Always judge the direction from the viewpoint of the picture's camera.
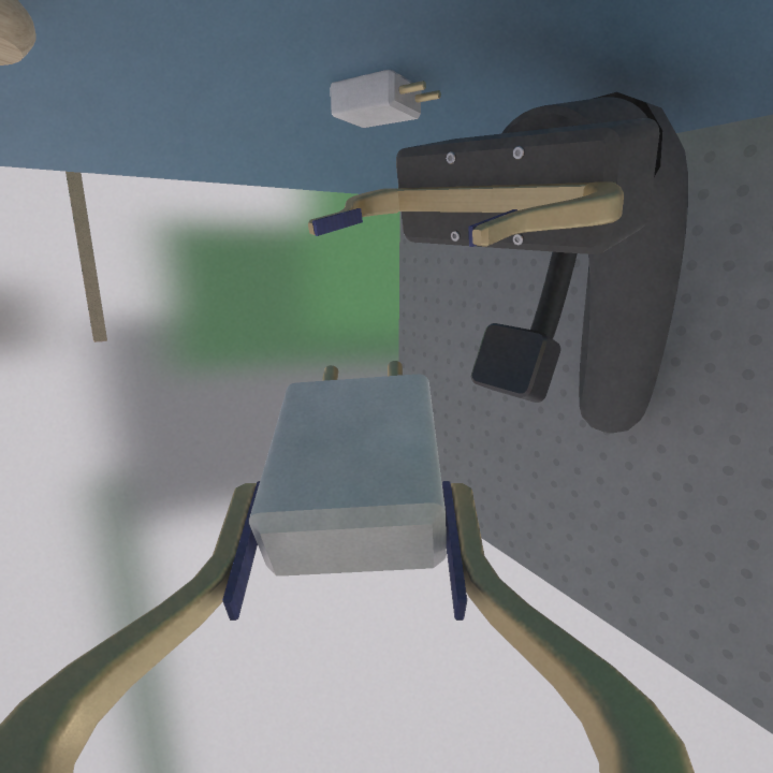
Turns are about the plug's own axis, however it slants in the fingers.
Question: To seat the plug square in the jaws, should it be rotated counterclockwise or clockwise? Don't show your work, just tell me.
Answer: clockwise
